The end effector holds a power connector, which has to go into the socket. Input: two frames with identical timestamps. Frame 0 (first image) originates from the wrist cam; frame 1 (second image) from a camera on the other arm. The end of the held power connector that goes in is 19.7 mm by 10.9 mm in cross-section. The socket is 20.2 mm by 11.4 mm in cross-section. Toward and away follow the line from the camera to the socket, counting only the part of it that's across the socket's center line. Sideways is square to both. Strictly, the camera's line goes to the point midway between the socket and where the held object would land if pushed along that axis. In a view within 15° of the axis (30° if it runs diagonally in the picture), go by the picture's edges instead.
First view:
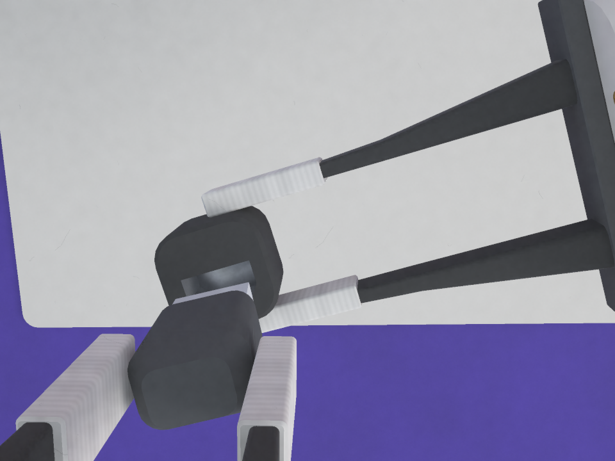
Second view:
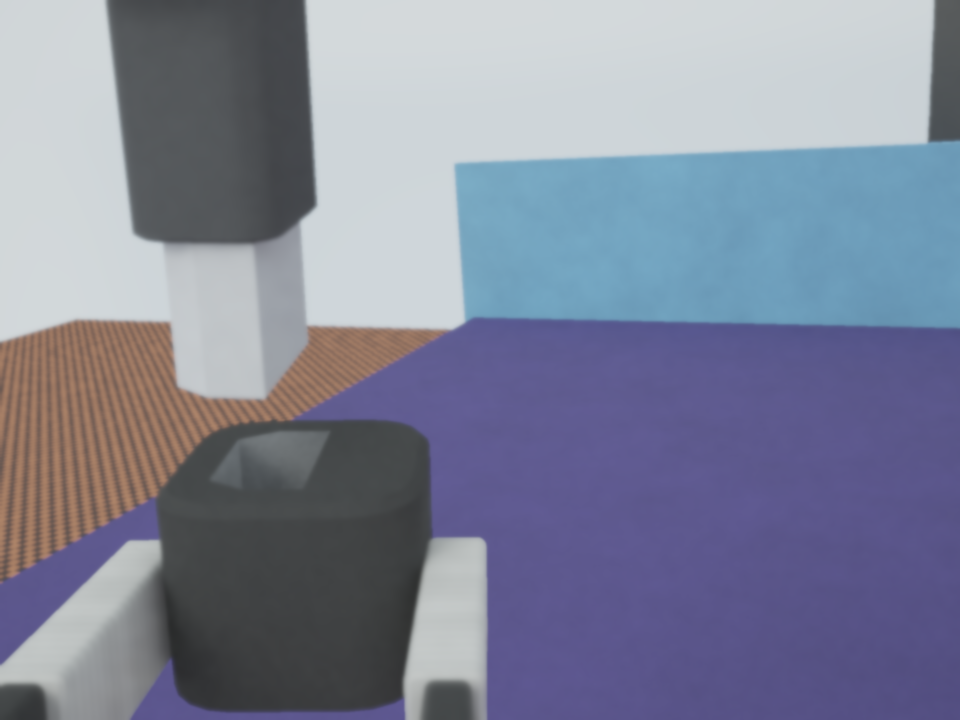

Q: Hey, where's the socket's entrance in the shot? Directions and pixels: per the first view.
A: (221, 289)
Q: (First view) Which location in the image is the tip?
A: (217, 310)
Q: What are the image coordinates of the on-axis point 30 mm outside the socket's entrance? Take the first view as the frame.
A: (201, 323)
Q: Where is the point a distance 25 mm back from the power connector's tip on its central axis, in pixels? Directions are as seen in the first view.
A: (207, 339)
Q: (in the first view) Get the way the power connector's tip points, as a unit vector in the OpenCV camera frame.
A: [-0.05, -0.15, 0.99]
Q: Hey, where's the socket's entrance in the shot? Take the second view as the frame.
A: (271, 458)
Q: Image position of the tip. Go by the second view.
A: (243, 369)
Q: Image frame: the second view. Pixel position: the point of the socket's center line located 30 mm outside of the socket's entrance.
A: (253, 212)
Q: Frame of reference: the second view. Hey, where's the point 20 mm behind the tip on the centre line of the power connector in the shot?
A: (229, 202)
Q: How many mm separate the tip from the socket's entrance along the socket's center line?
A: 11 mm
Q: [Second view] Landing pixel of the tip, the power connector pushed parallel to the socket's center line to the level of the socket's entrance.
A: (250, 458)
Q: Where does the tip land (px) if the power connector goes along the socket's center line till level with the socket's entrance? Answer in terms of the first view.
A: (223, 297)
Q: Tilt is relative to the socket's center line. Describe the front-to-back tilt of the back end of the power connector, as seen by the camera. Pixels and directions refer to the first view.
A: Leaning toward the camera
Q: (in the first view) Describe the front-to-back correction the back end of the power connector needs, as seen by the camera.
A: Leaning away from the camera
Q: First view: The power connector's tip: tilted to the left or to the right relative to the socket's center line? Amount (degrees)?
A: 3 degrees left
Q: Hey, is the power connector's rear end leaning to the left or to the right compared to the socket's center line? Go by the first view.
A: right
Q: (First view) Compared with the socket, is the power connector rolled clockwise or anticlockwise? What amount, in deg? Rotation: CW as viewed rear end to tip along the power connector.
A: 4 degrees clockwise
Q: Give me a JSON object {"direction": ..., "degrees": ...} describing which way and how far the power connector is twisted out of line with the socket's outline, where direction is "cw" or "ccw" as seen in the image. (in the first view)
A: {"direction": "cw", "degrees": 4}
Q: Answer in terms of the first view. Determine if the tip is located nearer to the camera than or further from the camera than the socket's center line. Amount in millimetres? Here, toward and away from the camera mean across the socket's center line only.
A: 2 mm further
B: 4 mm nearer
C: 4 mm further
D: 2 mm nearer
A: A
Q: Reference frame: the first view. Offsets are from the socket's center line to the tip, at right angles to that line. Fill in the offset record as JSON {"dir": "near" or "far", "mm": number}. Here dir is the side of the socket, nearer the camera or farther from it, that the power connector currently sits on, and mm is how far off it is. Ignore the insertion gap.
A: {"dir": "far", "mm": 2}
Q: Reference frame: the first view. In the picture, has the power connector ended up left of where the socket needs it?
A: No
